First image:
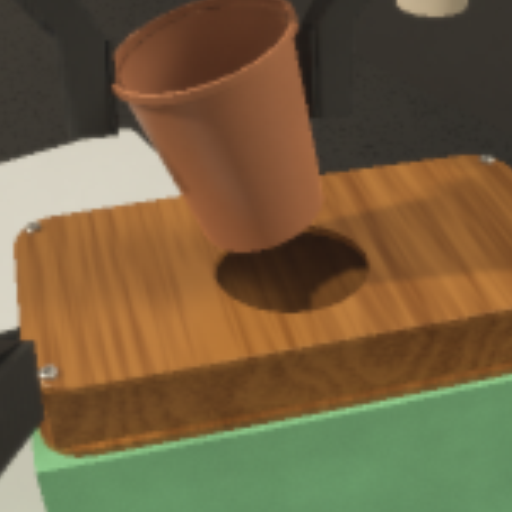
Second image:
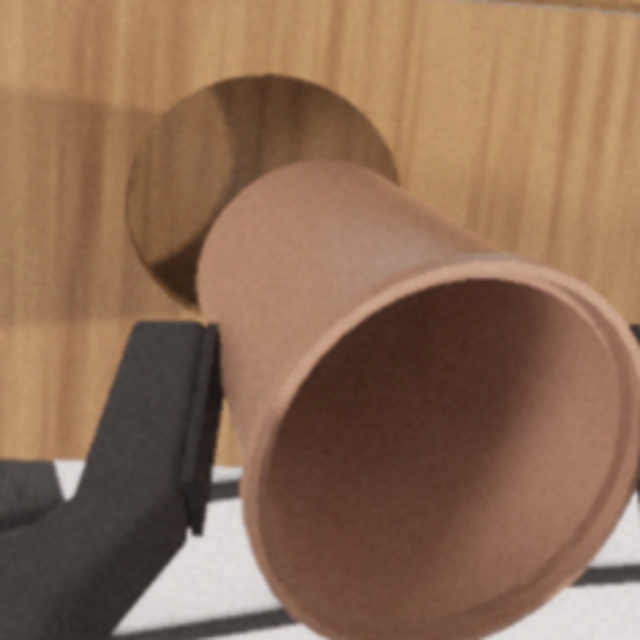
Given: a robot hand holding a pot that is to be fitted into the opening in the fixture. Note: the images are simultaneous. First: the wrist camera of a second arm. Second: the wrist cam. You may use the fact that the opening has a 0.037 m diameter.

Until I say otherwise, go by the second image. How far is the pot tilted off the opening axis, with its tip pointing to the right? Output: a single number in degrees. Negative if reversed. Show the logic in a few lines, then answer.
Tip at (312, 269)
30 mm back along its center line: (397, 383)
If it were straight, that would be at (320, 392)
The difference has a component of 78.6 px to the right
At about 9.65 px/mm, that's 78.6 / 9.65 = 8.1 mm
Its rear end leans asin(8.1 / 30) = 16° that way, so its tip points to the left
So: -16

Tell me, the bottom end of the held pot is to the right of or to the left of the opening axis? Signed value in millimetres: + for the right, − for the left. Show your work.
Tip at (312, 269), opening at (264, 205)
Gap along the axis ≈ 15.7 mm
Pushed straight in, it lands at (308, 220)
Its miss has a component of 43.8 px to the right
Scale that way ≈ 7.44 px/mm
Offset = 43.8 / 7.44 = 5.9 mm
So: +5.9

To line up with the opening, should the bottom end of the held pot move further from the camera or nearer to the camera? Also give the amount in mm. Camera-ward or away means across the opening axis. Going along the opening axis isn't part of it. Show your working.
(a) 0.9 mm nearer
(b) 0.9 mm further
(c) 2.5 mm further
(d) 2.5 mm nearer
The second image: tip at (312, 269), opening at (264, 205)
The first image: tip at (262, 210), opening at (291, 266)
Let g be the gap along the axis, d the offset away from the second image's camera, and s the offset to the right in the second image
s ≈ 5.9 mm
In the second image it looks 7.9 mm out along the axis: 0.37 g + 0.93 d - 0.04 s = 7.9
In the first image it looks 13.1 mm out along the axis: 0.82 g + 0.54 d - 0.19 s = 13.1
Solving: g = 15.7 mm, d = 2.5 mm
So: d
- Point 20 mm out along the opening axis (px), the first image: (290, 194)
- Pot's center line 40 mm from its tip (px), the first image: (208, 66)
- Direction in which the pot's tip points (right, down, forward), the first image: [0.21, 0.72, 0.66]
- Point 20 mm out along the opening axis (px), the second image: (263, 268)
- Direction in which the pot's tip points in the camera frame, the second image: [-0.36, -0.28, 0.89]
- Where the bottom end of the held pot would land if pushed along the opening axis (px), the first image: (265, 266)

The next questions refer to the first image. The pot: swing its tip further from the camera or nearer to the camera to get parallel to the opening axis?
Nearer

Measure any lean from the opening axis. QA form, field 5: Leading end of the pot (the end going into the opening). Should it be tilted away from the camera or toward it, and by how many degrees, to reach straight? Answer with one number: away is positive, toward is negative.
-5°

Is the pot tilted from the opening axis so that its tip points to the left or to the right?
Right
